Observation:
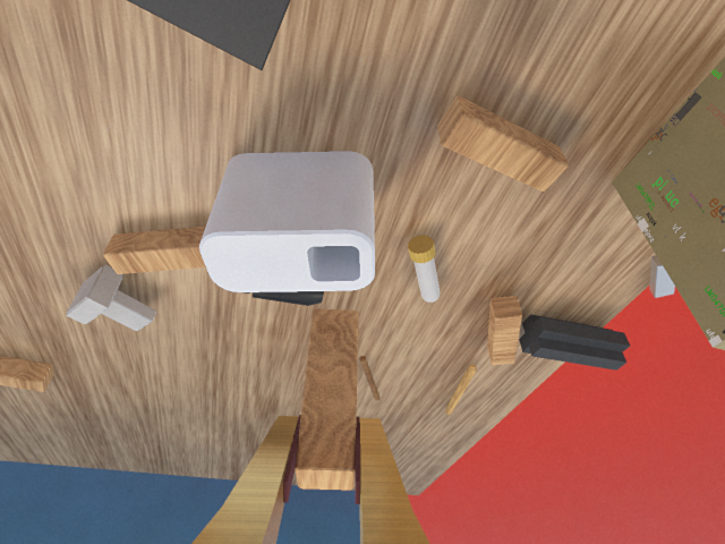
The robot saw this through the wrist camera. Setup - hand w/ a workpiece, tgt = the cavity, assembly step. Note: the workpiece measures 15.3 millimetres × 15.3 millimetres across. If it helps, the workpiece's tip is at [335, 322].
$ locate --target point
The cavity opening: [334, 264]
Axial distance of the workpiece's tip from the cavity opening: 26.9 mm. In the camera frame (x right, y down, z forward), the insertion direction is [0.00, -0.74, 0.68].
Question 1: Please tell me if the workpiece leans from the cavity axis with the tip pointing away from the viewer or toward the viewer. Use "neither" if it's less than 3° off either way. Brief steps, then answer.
If it were straight, the workpiece would be seen about 54° from end-on
It's seen about 53° from end-on
Its rear end leans 54 - 53 = 1° toward the viewer, so its tip points away from the viewer
=> neither

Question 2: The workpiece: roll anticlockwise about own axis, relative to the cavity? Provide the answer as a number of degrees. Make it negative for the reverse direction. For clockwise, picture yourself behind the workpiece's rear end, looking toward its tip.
-4

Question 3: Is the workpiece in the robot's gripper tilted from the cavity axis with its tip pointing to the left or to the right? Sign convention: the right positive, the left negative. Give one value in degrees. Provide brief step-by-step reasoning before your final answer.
Tip at [335, 322]
50 mm back along its center line: [325, 473]
If it were straight, that would be at [328, 474]
The difference has a component of 2.5 px to the left
At about 3.74 px/mm, that's 2.5 / 3.74 = 0.7 mm
Its rear end leans asin(0.7 / 50) = 1° that way, so its tip points to the right
=> 1

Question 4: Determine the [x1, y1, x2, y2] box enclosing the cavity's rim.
[306, 245, 360, 281]

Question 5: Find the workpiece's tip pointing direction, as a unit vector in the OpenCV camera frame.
[0.01, -0.73, 0.68]

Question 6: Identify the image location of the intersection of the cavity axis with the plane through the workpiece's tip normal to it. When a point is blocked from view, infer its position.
[331, 321]

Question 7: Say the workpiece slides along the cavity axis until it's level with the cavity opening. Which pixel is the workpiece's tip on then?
[338, 265]
